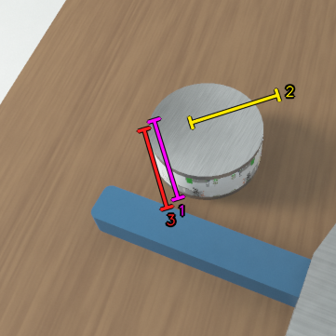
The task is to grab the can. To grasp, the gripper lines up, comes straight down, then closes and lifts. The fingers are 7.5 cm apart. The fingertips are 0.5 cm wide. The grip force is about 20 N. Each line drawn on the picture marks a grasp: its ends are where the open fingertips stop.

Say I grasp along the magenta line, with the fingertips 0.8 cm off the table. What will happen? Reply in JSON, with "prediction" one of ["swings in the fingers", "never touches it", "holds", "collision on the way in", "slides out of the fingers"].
{"prediction": "slides out of the fingers"}
